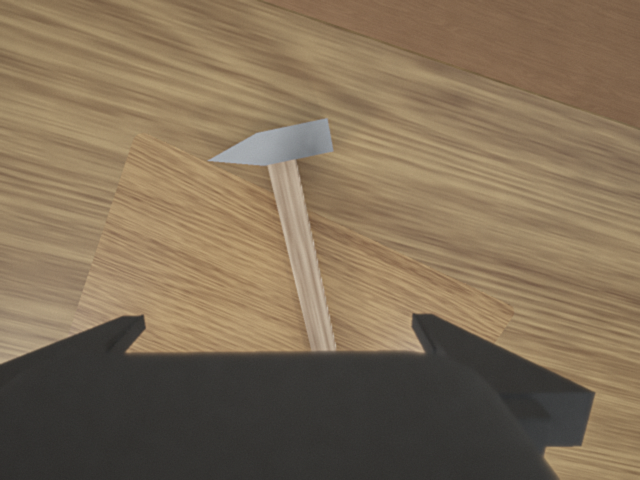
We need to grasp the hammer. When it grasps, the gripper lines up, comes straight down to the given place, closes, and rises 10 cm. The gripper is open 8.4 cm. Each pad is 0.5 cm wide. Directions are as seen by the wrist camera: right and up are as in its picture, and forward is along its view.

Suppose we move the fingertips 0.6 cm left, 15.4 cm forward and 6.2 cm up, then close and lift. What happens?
It's held firmly, and lifts cleanly.

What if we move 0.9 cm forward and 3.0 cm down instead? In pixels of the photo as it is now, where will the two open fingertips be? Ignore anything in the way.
(158, 403) and (404, 400)

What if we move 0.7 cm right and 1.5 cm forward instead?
(185, 311) and (420, 310)
